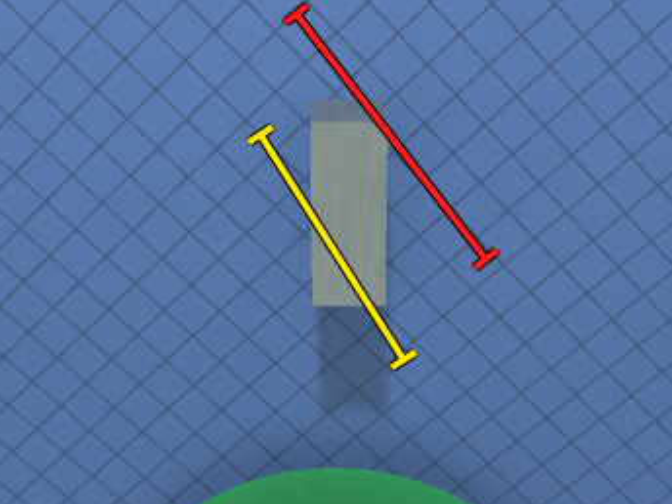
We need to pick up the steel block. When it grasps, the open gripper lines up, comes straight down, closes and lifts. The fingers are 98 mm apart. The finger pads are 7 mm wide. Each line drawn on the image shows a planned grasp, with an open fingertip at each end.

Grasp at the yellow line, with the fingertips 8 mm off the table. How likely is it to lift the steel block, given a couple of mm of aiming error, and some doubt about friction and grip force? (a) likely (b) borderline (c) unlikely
c
